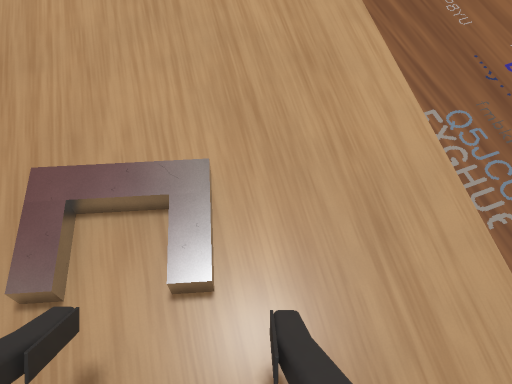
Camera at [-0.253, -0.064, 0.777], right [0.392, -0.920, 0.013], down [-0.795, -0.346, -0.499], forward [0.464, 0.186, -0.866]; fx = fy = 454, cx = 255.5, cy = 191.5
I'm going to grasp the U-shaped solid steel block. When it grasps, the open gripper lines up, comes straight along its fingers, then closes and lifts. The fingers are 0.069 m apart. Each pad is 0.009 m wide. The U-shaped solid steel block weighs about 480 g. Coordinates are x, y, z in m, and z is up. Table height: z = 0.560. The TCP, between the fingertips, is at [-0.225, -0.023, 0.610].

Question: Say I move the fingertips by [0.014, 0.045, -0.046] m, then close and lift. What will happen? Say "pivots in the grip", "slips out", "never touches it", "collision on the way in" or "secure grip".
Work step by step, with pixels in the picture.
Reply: Open fingertips: [48, 279] and [191, 281]
Their height above the table: 0.005 m
Way in: a finger hits the U-shaped solid steel block at [9, 293].
Answer: collision on the way in
